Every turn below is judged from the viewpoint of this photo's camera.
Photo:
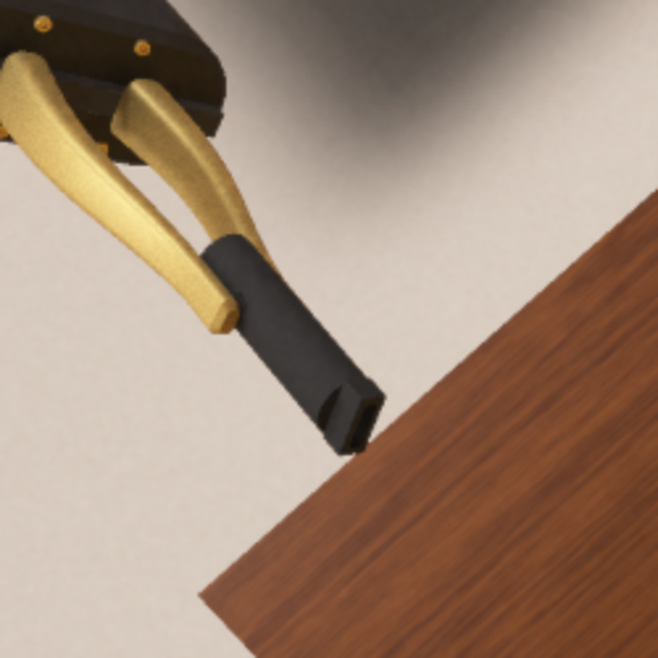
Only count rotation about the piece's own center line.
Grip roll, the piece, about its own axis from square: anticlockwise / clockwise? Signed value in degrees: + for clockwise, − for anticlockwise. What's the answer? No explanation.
-9

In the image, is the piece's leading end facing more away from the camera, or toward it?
Toward
